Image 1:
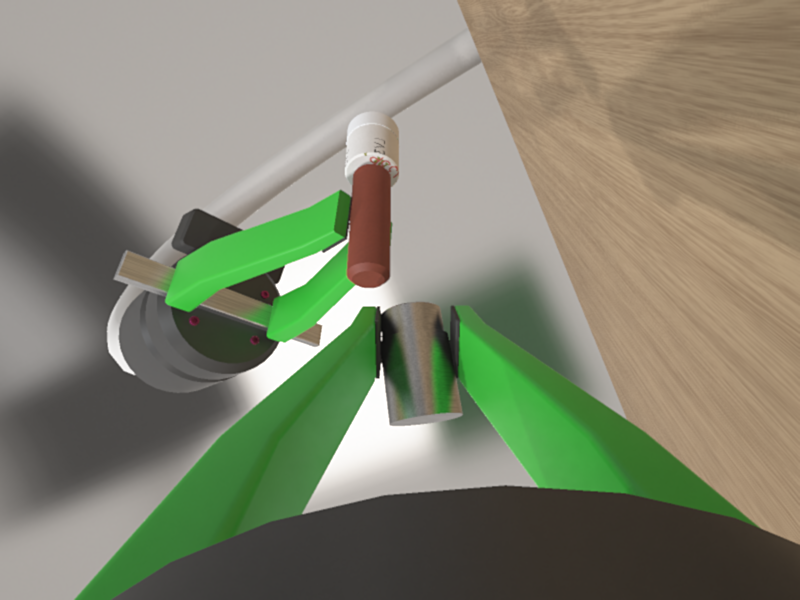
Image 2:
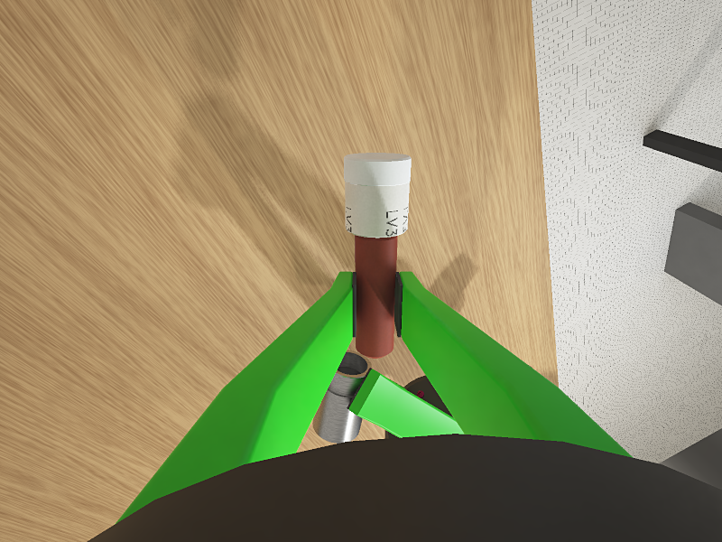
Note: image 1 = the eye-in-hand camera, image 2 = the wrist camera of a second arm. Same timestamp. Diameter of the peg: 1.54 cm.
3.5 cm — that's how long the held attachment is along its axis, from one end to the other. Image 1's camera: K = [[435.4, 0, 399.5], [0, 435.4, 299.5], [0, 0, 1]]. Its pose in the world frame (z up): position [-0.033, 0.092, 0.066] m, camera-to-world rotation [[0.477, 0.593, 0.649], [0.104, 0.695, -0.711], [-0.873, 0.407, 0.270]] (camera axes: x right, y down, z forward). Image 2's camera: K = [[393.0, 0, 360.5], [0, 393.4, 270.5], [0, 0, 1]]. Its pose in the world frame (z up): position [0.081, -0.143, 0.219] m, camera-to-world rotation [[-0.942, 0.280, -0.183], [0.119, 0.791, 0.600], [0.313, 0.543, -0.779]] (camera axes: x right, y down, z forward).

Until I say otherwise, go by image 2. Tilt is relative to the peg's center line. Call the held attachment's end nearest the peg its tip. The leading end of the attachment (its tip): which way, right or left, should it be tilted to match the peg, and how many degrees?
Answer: Left, 11°
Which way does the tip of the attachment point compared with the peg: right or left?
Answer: Right
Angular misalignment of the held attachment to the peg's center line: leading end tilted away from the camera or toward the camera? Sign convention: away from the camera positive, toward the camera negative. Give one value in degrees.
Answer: +1
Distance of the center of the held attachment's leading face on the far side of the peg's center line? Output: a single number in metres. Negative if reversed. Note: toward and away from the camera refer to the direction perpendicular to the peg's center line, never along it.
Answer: +0.0095
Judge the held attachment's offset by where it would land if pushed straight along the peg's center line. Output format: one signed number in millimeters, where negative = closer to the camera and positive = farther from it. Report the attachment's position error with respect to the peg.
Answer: 9.5
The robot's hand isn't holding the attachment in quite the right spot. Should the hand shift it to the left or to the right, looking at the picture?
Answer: It should shift it to the right.
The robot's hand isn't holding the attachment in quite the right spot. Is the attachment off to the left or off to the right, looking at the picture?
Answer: It's off to the left.
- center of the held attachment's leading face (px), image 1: (409, 313)
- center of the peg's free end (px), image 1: (368, 280)
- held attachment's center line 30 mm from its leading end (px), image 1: (423, 403)
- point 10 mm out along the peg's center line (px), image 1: (367, 305)
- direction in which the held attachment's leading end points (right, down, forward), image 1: [-0.13, -0.92, 0.37]
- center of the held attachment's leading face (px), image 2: (349, 363)
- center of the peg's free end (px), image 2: (374, 350)
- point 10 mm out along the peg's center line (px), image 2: (374, 370)
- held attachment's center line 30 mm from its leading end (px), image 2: (338, 416)
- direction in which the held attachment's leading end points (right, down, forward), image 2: [0.18, -0.91, -0.36]
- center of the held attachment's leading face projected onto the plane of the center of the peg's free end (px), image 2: (348, 337)
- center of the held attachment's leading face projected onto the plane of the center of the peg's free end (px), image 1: (409, 281)
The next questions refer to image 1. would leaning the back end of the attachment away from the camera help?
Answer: no
